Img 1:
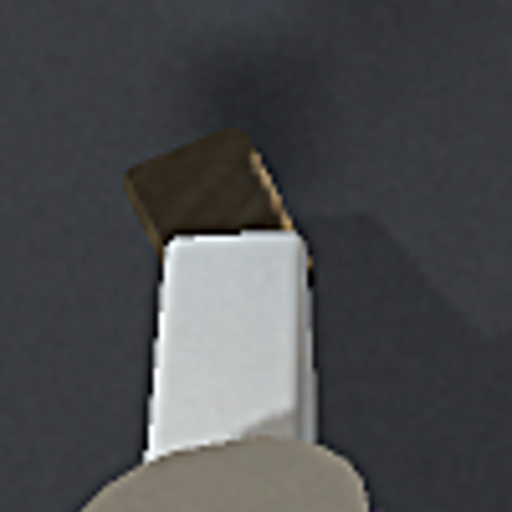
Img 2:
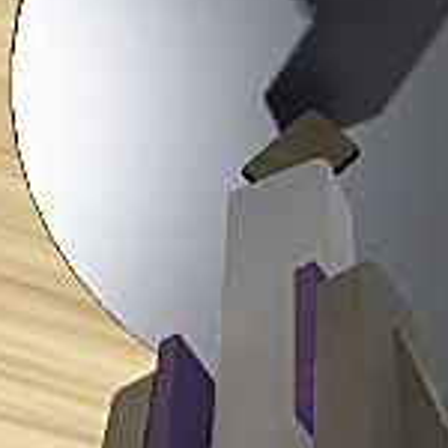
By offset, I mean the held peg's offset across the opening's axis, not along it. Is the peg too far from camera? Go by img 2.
No
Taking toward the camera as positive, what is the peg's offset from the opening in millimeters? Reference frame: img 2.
1.1 mm
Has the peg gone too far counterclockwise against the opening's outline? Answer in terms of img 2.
No
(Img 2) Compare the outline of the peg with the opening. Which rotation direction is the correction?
Counterclockwise
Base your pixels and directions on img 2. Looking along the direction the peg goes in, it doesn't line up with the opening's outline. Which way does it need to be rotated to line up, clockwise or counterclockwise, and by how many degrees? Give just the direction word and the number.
counterclockwise 21
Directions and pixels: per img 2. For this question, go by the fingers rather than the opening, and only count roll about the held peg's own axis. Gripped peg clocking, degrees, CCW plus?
-8°
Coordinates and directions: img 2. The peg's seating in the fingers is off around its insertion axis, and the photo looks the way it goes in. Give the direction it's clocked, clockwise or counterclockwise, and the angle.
clockwise, 8°
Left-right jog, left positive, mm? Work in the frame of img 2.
-1.1 mm
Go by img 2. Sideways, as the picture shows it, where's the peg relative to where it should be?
Too far left
